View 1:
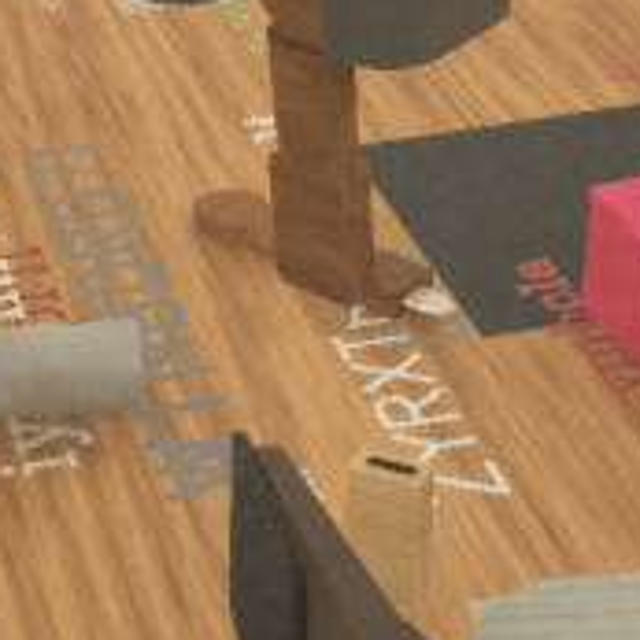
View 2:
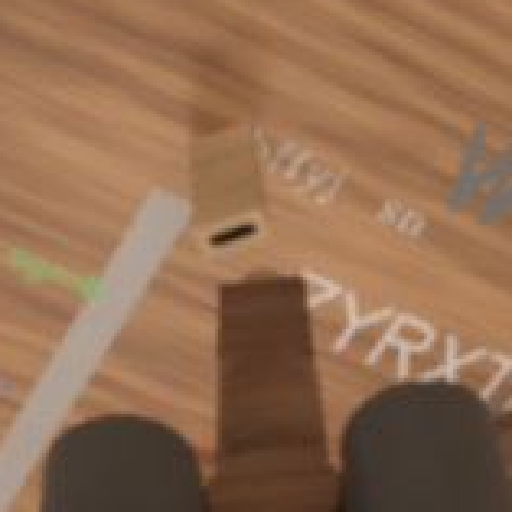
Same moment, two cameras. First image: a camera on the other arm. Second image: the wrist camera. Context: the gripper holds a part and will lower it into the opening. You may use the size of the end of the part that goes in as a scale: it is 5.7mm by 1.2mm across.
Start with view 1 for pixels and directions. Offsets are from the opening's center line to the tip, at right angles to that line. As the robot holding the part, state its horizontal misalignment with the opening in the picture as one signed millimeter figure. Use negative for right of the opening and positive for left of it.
+7.2 mm
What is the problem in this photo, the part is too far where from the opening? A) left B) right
A
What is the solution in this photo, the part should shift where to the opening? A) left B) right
B
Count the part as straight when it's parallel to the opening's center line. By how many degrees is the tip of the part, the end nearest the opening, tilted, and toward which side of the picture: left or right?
4° to the right
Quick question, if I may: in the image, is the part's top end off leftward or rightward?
It is off 4° leftward.
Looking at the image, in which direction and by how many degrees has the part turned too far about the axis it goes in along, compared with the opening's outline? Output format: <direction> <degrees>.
clockwise 14
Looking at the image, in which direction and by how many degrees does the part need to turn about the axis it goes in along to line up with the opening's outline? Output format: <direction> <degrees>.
counterclockwise 14
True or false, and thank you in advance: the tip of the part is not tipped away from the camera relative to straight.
False
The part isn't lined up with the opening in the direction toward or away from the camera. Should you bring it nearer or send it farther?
Farther
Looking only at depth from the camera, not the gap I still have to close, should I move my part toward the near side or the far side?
Toward the far side.
